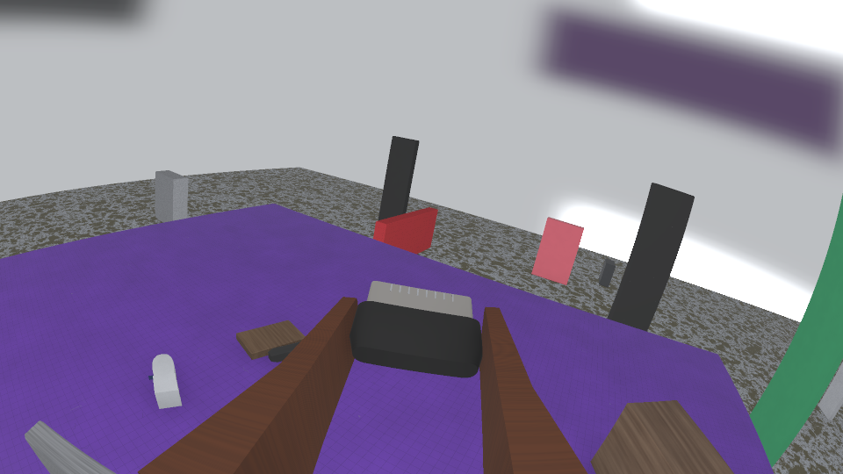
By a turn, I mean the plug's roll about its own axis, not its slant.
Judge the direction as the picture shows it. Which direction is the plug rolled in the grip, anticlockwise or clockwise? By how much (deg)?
Clockwise, 10 deg
